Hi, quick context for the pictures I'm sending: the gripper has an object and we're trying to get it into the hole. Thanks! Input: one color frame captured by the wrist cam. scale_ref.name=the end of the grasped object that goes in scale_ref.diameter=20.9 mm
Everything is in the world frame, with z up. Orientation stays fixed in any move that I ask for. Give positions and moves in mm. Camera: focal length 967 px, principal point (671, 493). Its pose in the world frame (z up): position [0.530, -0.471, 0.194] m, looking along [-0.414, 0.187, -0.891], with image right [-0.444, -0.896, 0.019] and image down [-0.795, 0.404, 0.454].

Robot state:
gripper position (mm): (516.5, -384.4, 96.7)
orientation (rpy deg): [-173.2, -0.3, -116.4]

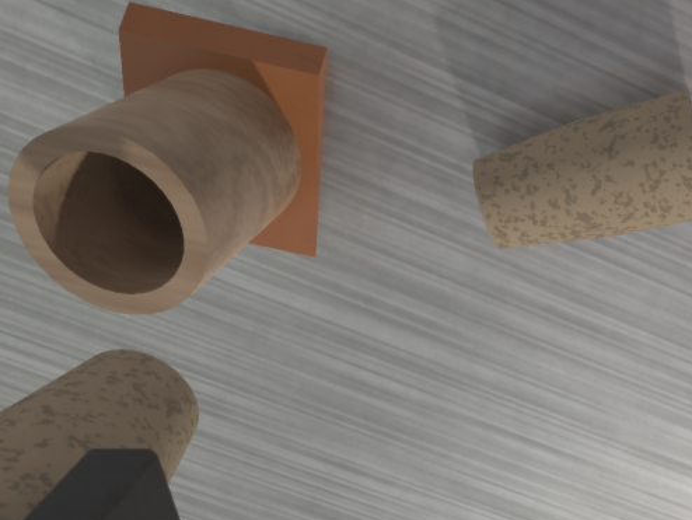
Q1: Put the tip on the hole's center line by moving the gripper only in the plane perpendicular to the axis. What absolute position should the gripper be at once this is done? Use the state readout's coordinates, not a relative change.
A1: (536.3, -382.8, 98.4)
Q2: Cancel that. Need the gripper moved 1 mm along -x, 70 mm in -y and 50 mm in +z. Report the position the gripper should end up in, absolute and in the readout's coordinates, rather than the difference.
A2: (515.5, -454.4, 146.7)
